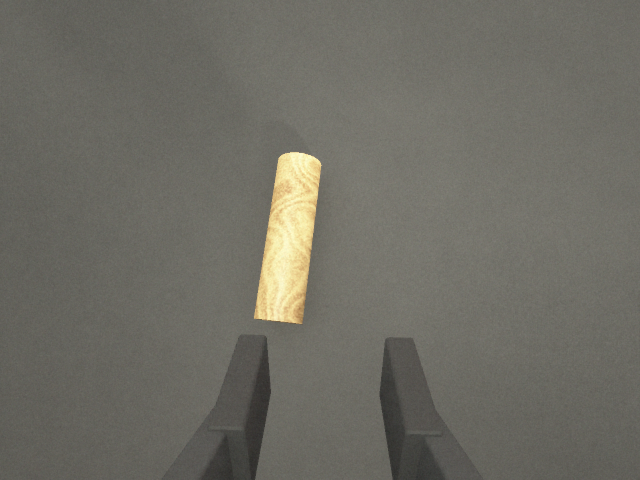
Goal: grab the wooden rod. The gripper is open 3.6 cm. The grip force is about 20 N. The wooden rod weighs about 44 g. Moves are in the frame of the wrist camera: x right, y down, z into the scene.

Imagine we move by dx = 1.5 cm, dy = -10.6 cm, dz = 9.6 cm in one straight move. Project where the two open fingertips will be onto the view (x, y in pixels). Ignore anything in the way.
(317, 128) and (378, 128)

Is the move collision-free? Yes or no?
Yes
